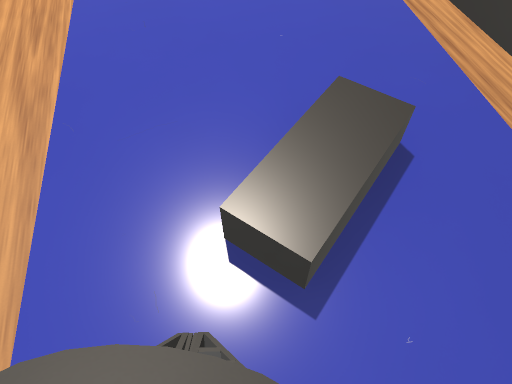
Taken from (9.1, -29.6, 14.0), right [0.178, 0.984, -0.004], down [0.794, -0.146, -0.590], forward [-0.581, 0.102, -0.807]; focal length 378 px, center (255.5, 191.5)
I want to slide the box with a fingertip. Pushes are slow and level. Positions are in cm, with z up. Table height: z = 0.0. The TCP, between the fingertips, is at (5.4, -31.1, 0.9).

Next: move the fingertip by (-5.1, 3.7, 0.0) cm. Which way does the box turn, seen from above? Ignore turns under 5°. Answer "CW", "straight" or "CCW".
CW
